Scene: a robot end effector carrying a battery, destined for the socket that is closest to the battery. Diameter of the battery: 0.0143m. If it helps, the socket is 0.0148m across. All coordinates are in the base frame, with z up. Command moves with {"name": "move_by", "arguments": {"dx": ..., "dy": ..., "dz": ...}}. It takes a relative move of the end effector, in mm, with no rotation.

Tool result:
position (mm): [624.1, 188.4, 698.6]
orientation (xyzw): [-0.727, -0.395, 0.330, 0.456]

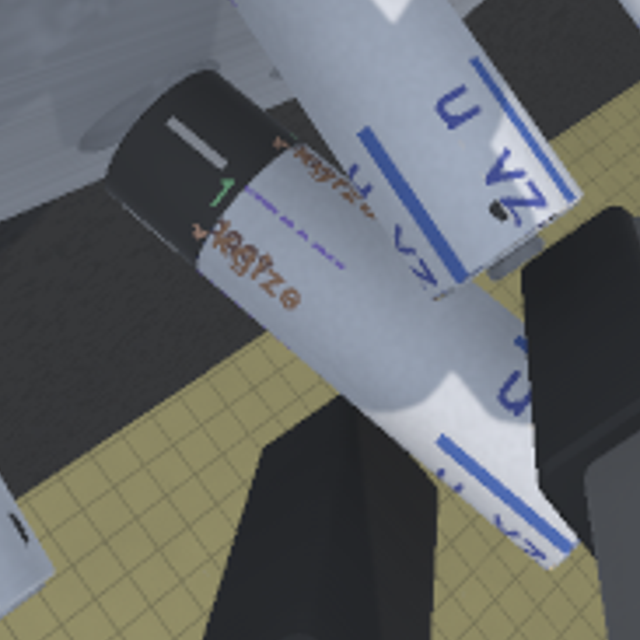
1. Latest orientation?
[-0.727, -0.395, 0.330, 0.456]
